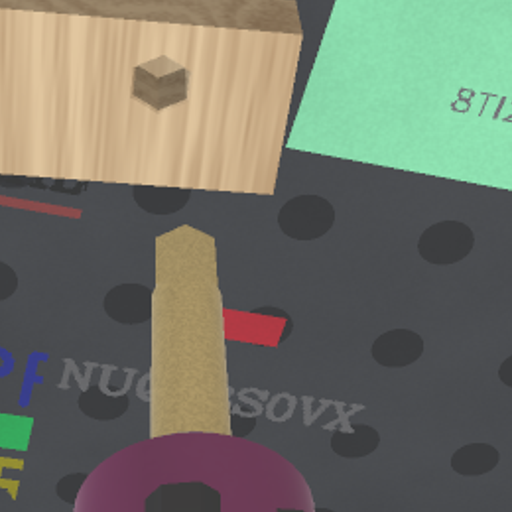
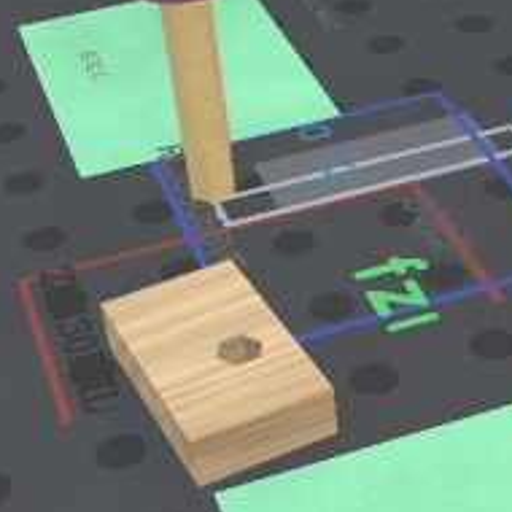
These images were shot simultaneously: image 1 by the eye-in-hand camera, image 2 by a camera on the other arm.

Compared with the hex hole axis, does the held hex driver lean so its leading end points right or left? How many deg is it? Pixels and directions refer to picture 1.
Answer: 0°
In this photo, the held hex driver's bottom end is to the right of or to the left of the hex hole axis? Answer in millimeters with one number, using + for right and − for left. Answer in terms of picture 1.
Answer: 2.7
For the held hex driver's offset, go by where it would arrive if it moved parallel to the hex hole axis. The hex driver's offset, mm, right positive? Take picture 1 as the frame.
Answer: 2.7 mm
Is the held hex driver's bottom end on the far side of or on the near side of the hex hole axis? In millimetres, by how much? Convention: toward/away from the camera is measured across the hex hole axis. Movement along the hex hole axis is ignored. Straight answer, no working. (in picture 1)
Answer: Far side, 1.7 mm
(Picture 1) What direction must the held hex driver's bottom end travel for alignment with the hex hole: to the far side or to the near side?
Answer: Near side
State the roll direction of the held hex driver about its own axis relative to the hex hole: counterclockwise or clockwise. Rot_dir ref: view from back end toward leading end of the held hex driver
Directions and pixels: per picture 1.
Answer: Counterclockwise
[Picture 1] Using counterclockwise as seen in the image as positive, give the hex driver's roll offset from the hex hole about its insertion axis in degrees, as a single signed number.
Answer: 5
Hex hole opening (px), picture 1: [161, 84]
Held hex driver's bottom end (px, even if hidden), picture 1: [184, 248]
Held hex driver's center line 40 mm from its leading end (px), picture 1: [193, 496]
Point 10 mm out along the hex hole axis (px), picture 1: [161, 120]
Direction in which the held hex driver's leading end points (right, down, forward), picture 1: [-0.02, -0.61, 0.80]
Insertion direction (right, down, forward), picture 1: [-0.02, -0.61, 0.80]
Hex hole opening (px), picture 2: [239, 348]
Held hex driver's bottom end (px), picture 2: [213, 192]
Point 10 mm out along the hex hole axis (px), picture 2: [233, 307]
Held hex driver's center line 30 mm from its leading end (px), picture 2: [189, 33]
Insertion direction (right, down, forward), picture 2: [0.06, 0.76, 0.65]
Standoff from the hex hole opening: 37.5 mm
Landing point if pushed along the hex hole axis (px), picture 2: [239, 359]
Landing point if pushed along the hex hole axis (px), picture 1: [179, 94]
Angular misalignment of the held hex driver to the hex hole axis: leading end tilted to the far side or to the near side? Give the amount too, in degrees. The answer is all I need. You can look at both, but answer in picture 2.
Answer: 0°
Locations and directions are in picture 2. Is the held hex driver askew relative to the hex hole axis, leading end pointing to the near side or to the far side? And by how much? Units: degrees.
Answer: 0°
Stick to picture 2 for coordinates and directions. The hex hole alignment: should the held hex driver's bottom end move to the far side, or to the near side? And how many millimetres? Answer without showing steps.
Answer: Far side, 3.1 mm
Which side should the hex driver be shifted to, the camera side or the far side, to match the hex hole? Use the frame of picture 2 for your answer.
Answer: The far side, 3.1 mm.
